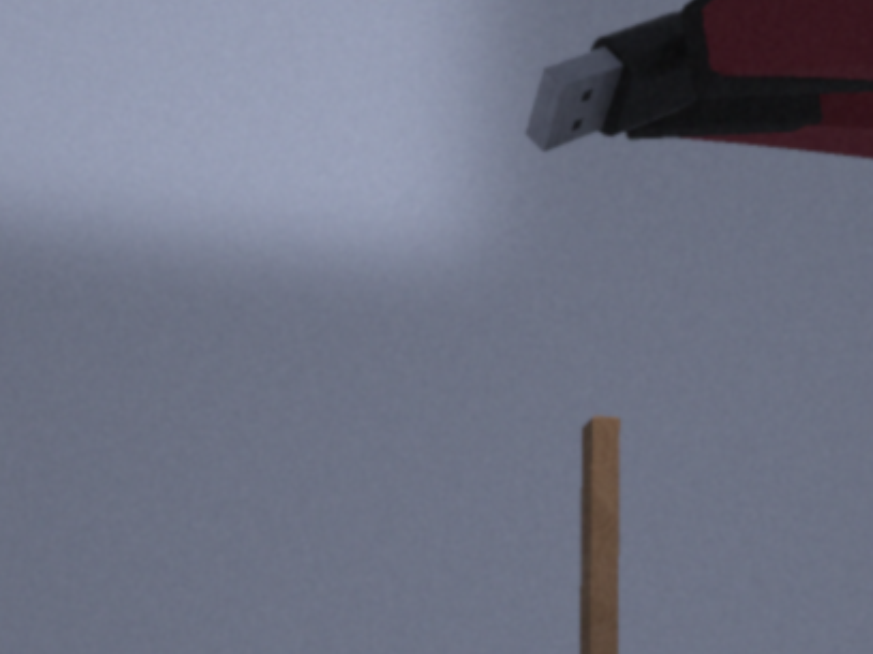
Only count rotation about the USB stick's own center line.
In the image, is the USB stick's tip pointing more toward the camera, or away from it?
Toward
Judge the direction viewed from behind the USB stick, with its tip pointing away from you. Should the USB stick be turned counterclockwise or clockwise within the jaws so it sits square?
Counterclockwise
